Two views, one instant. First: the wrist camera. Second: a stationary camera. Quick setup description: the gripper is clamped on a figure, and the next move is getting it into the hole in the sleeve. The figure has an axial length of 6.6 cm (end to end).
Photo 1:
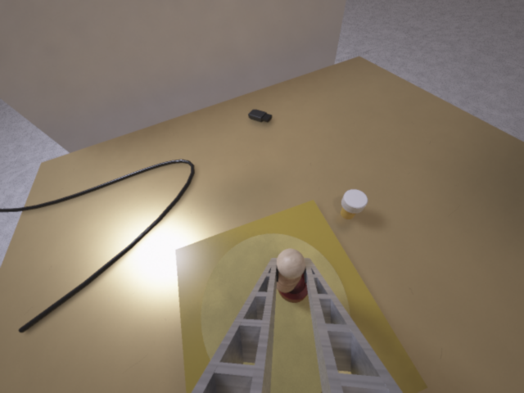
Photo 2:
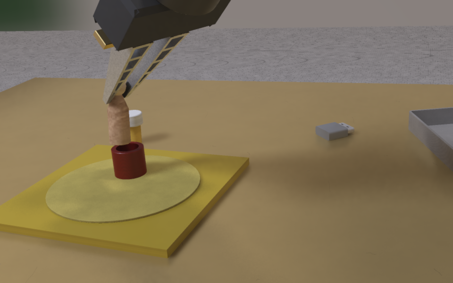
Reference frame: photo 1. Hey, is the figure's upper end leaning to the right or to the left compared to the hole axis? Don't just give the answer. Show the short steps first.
Leading end at [284, 279]
50 mm back along its center line: [289, 265]
If it were straight, that would be at [283, 266]
The difference has a component of 6.2 px to the right
At about 1.46 px/mm, that's 6.2 / 1.46 = 4.2 mm
Its upper end leans asin(4.2 / 50) = 5° that way, so its leading end points to the left
=> right
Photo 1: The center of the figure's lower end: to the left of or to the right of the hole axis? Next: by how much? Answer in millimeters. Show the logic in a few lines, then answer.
Leading end at [284, 279], hole at [293, 280]
Gap along the axis ≈ 8.2 mm
Pushed straight in, it lands at [284, 281]
Its miss has a component of 9.1 px to the left
Scale that way ≈ 1.07 px/mm
Offset = 9.1 / 1.07 = 8.5 mm
=> 8.5 mm left
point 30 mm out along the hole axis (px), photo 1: [294, 273]
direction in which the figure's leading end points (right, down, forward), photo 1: [0.03, 0.56, 0.83]
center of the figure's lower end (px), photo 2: [120, 142]
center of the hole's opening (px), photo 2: [127, 147]
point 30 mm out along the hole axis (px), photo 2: [123, 119]
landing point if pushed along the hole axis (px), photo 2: [121, 150]
